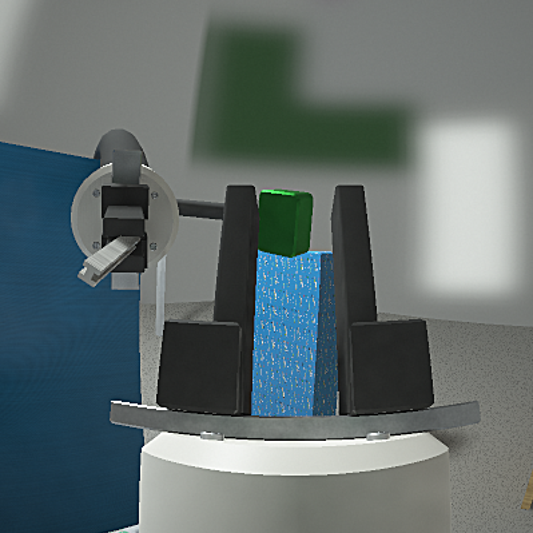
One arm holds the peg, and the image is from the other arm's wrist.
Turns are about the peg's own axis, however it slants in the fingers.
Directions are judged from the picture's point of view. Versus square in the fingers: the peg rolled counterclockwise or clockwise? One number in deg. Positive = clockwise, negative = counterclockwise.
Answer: 28

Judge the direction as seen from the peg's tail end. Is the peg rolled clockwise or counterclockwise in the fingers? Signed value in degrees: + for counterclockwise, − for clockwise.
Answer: 28

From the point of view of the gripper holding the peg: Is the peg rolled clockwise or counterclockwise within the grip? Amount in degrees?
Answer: 28° counterclockwise

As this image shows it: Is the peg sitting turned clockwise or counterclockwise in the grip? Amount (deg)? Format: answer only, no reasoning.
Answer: 28° clockwise
